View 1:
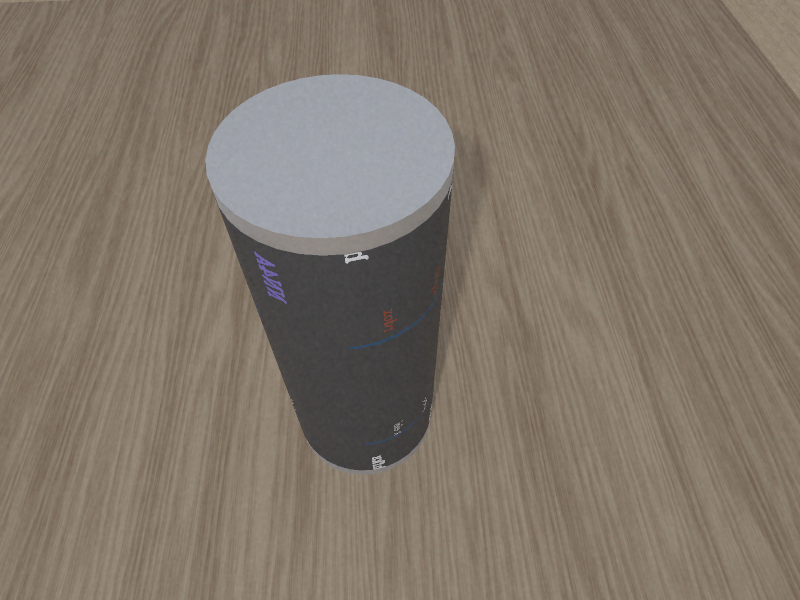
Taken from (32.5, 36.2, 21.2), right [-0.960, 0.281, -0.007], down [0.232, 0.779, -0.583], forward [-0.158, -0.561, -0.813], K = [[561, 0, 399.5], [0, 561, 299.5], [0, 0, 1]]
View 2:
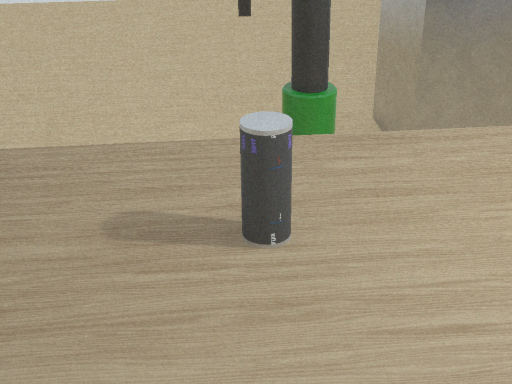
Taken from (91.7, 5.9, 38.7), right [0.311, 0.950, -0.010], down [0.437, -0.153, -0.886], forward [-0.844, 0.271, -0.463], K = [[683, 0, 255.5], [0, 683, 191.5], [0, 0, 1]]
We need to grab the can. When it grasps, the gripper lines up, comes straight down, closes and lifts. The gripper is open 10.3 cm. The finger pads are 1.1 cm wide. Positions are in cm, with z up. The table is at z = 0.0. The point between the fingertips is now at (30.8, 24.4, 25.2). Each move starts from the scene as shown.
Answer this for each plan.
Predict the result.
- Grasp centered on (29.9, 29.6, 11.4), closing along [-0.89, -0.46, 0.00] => The fingers miss it, and close on air.
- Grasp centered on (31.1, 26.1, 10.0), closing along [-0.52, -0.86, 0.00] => It's held firmly, and lifts cleanly.
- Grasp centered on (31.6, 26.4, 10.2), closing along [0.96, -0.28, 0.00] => It's held firmly, and lifts cleanly.
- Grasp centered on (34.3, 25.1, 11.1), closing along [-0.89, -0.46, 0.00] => A finger catches its edge, and pushes it aside.
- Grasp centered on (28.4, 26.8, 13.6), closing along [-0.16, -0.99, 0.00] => The fingers miss it, and close on air.
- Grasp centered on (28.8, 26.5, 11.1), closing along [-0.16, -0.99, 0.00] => It slips out as the fingers close.
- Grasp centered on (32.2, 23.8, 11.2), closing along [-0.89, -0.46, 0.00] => It slips out as the fingers close.
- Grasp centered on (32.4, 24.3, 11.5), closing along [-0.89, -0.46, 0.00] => It slips out as the fingers close.
